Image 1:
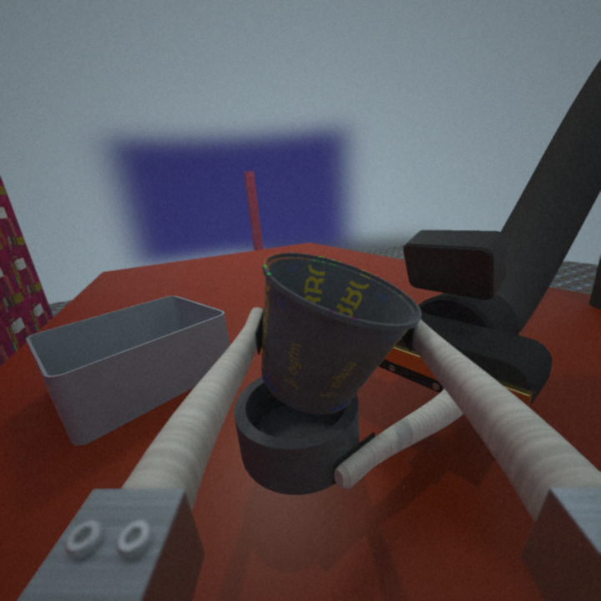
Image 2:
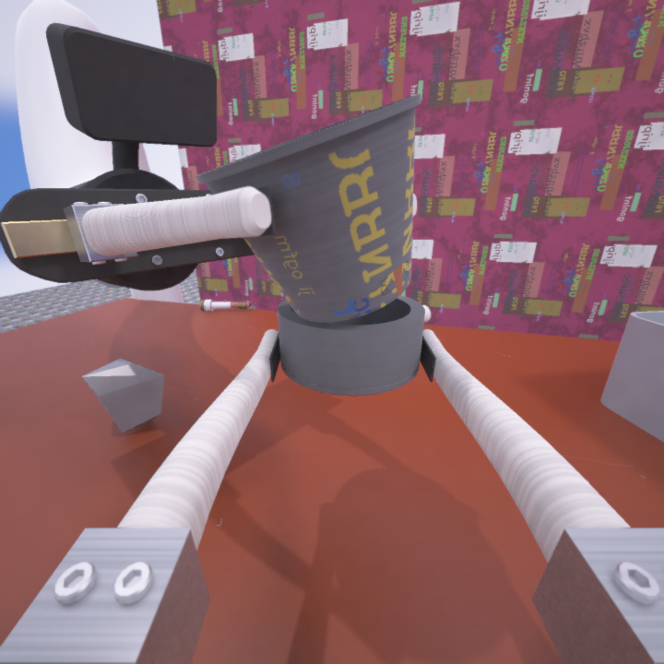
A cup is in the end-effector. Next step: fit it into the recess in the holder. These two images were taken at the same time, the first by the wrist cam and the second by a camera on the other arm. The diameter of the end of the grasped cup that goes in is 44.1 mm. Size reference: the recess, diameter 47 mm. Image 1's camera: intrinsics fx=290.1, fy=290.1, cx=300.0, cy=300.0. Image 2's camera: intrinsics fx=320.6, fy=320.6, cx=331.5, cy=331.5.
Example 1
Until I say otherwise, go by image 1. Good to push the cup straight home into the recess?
Not yet. Tilt the cup's top 20.2 degrees left and 6.7 degrees away from the camera, pivoting on its lower end. Shift the cup 6.1 mm left and 3.8 mm towards the camera. Then guide it straight in.
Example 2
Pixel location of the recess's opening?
[296, 399]
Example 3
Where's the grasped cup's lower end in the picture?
[307, 377]
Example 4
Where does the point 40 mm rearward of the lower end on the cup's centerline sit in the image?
[334, 303]
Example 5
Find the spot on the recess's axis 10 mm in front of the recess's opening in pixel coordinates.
[294, 381]
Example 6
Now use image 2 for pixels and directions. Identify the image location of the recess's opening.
[350, 305]
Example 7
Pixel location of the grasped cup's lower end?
[350, 287]
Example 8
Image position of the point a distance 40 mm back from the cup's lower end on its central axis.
[314, 172]
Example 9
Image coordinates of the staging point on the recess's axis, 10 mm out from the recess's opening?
[351, 280]
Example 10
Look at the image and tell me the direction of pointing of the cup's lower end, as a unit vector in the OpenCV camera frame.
[0.30, 0.80, 0.52]
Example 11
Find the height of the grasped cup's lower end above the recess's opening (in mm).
8.9 mm
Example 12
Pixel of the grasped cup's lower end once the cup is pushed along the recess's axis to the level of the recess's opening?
[349, 310]
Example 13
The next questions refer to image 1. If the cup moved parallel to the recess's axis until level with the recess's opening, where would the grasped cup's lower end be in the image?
[308, 393]
